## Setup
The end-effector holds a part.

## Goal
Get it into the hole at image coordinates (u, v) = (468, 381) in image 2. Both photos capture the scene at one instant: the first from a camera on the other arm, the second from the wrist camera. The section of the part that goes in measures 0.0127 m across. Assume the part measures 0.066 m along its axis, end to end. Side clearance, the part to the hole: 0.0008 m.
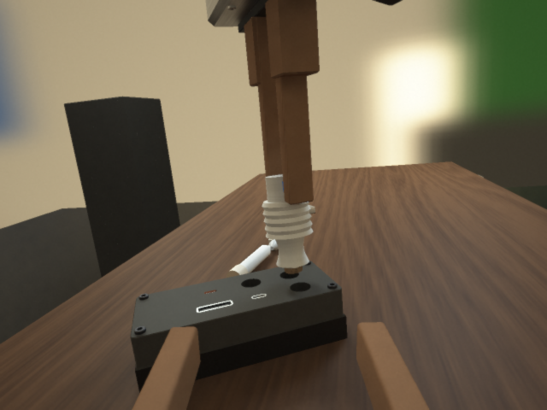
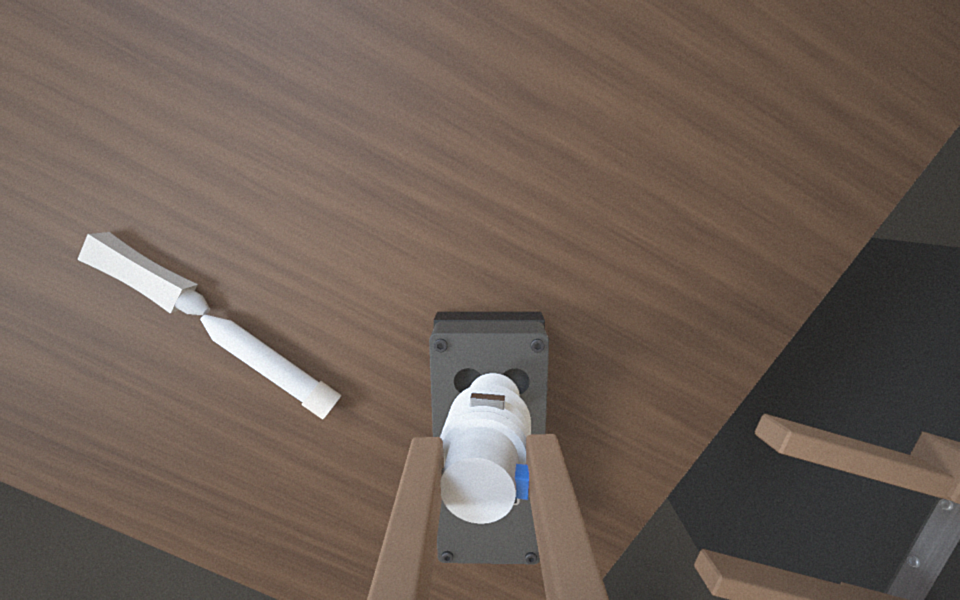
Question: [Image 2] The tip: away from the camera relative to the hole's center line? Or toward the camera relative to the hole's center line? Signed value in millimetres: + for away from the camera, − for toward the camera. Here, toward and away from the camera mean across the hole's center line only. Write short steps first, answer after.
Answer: Image 2: tip at (495, 391), hole at (468, 381)
Image 1: tip at (293, 270), hole at (289, 274)
Let g be the gap along the axis, d the offset away from image 2's camera, and s the offset to the right in image 2
s ≈ 12.7 mm
In image 2 it looks 2.8 mm out along the axis: 0.43 g + 0.9 d - 0.07 s = 2.8
In image 1 it looks 2.4 mm out along the axis: 0.91 g - 0.1 d - 0.4 s = 2.4
Solving: g = 8.2 mm, d = 0.2 mm
So: 0.2

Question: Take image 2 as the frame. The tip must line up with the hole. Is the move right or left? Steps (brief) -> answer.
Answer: Tip at (495, 391), hole at (468, 381)
Gap along the axis ≈ 8.1 mm
Pushed straight in, it lands at (494, 383)
Its miss has a component of 26.6 px right
Scale that way ≈ 2.09 px/mm
Offset = 26.6 / 2.09 = 12.7 mm
So: Left

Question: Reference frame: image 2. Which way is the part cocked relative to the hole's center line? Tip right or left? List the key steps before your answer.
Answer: Tip at (495, 391)
50 mm back along its center line: (483, 458)
If it were straight, that would be at (497, 458)
The difference has a component of 14.0 px left
At about 2.93 px/mm, that's 14.0 / 2.93 = 4.8 mm
Its back end leans asin(4.8 / 50) = 6° that way, so its tip points right
So: Right

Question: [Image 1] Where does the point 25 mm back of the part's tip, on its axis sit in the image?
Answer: (289, 235)

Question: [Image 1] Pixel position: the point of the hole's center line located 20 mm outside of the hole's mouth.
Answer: (287, 248)

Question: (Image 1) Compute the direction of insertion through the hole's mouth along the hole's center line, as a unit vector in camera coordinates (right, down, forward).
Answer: [0.09, 0.97, 0.23]

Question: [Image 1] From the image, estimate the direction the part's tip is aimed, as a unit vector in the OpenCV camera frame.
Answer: [0.12, 0.98, 0.14]

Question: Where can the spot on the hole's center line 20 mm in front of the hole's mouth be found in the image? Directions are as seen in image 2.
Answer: (466, 402)

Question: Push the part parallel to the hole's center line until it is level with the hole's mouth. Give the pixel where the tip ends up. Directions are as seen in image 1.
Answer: (294, 281)
